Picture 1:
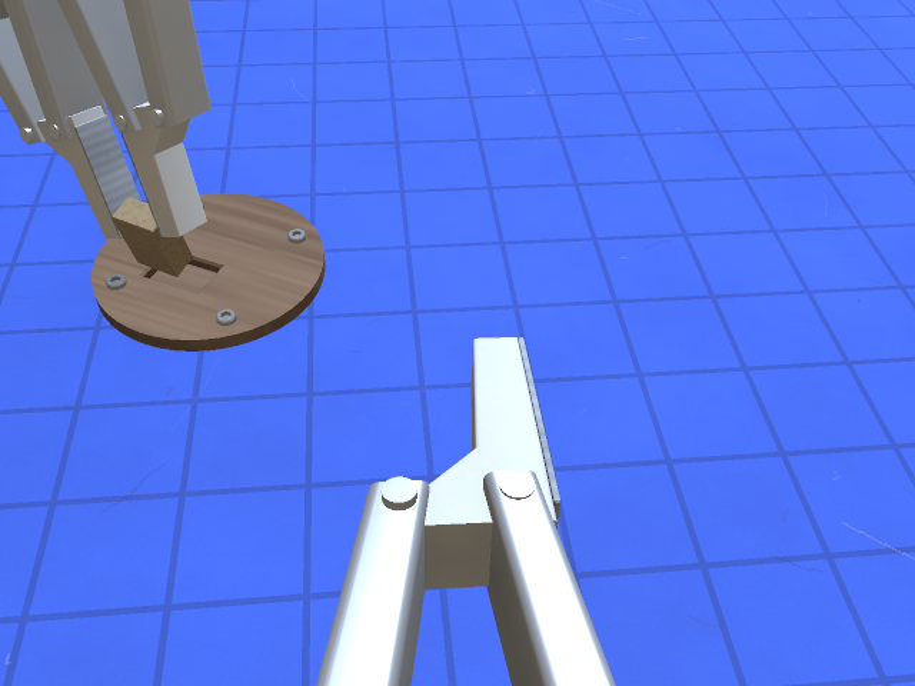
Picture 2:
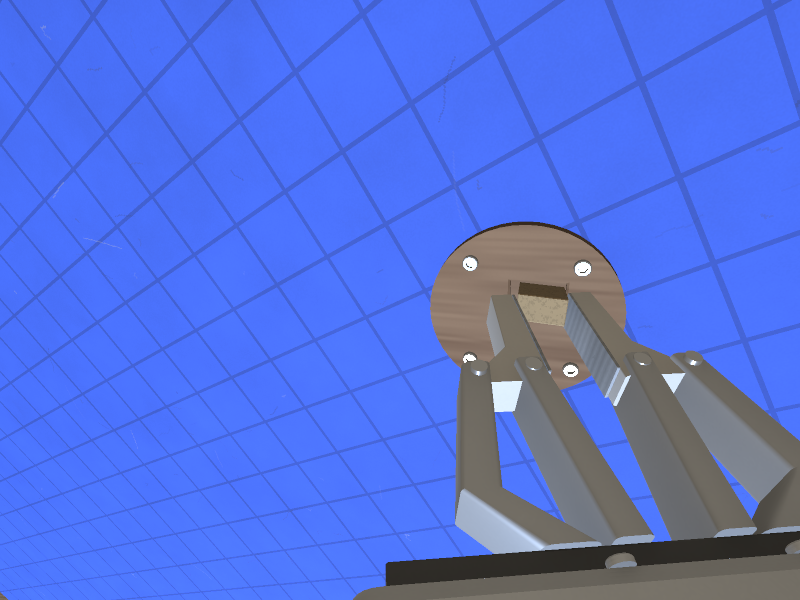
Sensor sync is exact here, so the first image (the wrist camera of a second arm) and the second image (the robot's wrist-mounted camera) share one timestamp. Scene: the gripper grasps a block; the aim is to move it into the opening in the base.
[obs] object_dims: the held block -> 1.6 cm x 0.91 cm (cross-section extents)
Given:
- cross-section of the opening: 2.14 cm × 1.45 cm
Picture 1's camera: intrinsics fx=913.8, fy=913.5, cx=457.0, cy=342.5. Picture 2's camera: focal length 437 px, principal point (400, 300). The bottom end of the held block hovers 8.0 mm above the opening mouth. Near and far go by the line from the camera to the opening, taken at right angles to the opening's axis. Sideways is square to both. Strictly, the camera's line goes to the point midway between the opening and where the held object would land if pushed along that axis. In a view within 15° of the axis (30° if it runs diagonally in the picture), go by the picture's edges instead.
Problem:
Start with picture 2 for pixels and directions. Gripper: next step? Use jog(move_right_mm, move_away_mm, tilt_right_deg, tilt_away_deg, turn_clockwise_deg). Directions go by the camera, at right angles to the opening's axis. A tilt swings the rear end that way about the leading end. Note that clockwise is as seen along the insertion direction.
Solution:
jog(-1.1, 5.0, -1, 13, -4)
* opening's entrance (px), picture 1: (181, 270)
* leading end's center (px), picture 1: (165, 260)
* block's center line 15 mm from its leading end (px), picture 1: (149, 230)
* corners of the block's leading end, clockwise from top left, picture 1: (154, 243), (193, 257), (177, 277), (138, 263)
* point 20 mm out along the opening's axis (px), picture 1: (170, 223)
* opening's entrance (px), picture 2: (536, 299)
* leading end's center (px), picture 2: (540, 296)
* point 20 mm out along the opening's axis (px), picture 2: (535, 322)
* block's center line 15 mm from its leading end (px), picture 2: (540, 304)
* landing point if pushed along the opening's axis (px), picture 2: (540, 287)
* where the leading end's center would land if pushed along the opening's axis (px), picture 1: (170, 278)
